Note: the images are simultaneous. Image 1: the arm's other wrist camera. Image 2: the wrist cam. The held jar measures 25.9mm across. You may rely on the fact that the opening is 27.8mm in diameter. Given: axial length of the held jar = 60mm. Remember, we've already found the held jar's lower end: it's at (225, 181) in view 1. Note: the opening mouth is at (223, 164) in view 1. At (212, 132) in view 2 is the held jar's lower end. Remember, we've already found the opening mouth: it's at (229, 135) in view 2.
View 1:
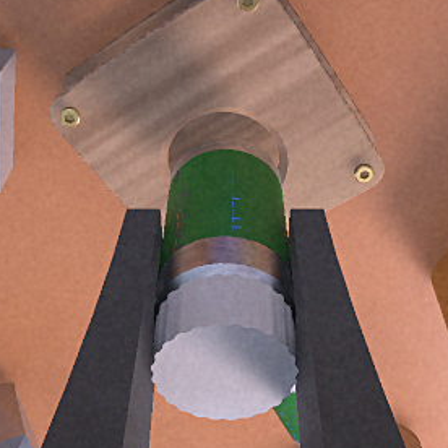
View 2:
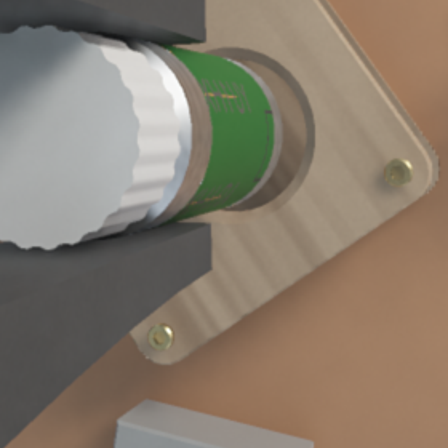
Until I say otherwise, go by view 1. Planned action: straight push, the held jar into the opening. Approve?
Yes. It's lined up and straight, so guide it straight in.
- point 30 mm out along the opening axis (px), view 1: (222, 239)
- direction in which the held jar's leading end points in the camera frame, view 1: [0.00, -0.55, 0.83]
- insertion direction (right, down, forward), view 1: [0.00, -0.55, 0.83]
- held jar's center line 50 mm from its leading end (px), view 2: (77, 136)
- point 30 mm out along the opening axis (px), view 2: (167, 137)
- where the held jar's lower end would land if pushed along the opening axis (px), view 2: (227, 132)
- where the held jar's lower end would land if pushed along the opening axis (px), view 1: (225, 163)
